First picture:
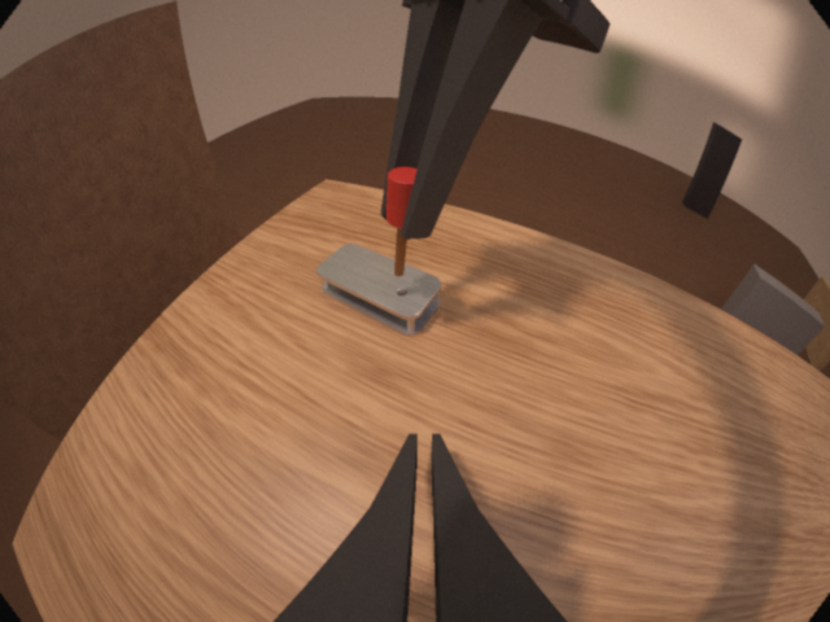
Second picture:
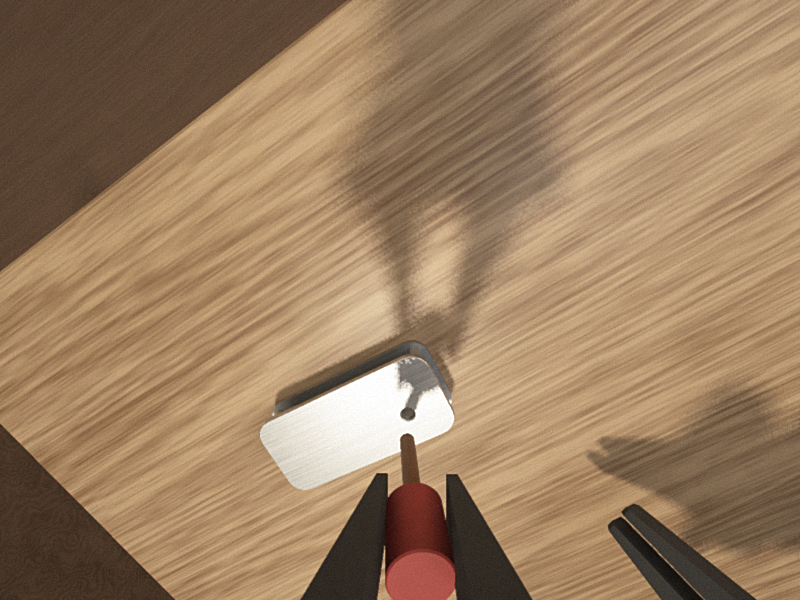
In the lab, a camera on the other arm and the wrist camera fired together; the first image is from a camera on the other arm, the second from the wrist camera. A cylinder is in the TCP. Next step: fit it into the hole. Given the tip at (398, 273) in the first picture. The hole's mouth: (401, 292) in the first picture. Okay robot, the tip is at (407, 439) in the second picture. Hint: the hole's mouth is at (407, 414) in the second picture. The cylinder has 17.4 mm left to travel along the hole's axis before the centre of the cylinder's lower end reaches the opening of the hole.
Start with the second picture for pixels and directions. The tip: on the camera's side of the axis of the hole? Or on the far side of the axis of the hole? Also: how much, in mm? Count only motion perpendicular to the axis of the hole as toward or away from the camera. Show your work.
The second picture: tip at (407, 439), hole at (407, 414)
The first picture: tip at (398, 273), hole at (401, 292)
Let g be the gap along the axis, d the offset away from the second picture's camera, and s the offset to the right in the second picture
s ≈ 0.2 mm
In the second picture it looks 10.0 mm out along the axis: 0.51 g + 0.86 d = 10.0
In the first picture it looks 11.7 mm out along the axis: 0.7 g - 0.3 d - 0.65 s = 11.7
Solving: g = 17.4 mm, d = 1.3 mm
Answer: 1.3 mm to the far side

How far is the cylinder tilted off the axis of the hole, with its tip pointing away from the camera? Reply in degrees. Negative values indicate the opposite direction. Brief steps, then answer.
If it were straight, the cylinder would be seen about 34° from end-on
It's seen about 30° from end-on
Its rear end leans 34 - 30 = 4° towards the camera, so its tip points away from the camera
Answer: 4

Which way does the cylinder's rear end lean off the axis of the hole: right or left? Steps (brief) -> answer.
Tip at (407, 439)
50 mm back along its center line: (416, 533)
If it were straight, that would be at (402, 543)
The difference has a component of 13.5 px right
At about 3.52 px/mm, that's 13.5 / 3.52 = 3.8 mm
Its rear end leans asin(3.8 / 50) = 4° that way, so its tip points left
Answer: right
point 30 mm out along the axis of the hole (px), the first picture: (399, 256)
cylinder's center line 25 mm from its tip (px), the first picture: (401, 240)
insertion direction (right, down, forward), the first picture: [0.01, 0.65, 0.76]
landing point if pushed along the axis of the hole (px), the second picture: (408, 417)
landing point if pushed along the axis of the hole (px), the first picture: (400, 293)

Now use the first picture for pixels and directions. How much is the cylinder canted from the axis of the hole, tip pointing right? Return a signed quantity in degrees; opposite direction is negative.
-6

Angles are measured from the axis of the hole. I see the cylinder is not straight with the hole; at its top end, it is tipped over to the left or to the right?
It is tipped to the right.
